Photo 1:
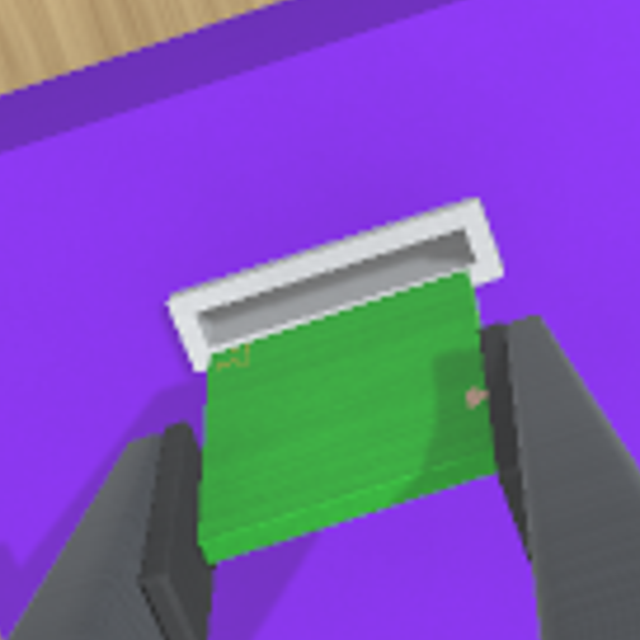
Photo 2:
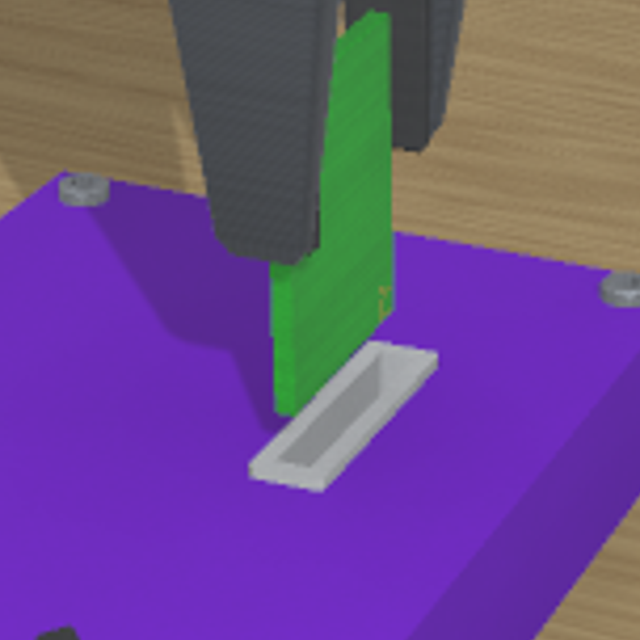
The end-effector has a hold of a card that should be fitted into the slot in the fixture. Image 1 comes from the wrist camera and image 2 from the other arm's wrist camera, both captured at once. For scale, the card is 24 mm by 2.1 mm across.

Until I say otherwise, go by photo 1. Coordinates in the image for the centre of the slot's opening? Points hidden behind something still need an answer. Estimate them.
(335, 288)

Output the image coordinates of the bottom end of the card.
(341, 321)

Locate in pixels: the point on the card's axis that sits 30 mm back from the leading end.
(352, 493)

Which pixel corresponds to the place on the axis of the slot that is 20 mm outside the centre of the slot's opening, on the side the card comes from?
(333, 390)

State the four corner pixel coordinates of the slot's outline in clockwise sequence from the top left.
(194, 313), (464, 227), (477, 263), (208, 348)

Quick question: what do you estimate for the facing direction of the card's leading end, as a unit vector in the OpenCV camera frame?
[-0.03, -0.42, 0.91]

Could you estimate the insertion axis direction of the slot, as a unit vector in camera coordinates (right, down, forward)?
[0.00, -0.41, 0.91]

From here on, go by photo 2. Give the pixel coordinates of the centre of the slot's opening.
(347, 407)

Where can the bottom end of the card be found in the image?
(336, 361)

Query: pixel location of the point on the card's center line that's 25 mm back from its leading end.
(330, 124)

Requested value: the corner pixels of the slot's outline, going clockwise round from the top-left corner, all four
(380, 351), (414, 358), (311, 467), (275, 460)

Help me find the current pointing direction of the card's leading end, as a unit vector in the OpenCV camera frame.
[-0.01, 0.89, 0.45]

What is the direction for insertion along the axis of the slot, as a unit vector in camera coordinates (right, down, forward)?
[-0.04, 0.90, 0.44]

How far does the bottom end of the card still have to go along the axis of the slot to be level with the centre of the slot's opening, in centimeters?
0.5 cm

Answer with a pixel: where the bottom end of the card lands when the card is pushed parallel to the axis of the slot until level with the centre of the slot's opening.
(336, 406)

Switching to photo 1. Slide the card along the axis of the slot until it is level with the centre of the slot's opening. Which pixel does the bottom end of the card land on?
(341, 298)

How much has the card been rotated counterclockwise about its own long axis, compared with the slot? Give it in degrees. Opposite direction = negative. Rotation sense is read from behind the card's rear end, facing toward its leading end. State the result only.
0

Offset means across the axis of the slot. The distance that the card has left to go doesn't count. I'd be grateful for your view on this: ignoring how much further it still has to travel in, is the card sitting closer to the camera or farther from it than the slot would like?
farther

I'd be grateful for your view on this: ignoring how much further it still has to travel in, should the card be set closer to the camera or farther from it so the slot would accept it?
closer

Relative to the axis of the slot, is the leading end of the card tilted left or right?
left

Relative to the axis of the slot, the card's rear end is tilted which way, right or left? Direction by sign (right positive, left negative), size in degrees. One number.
2
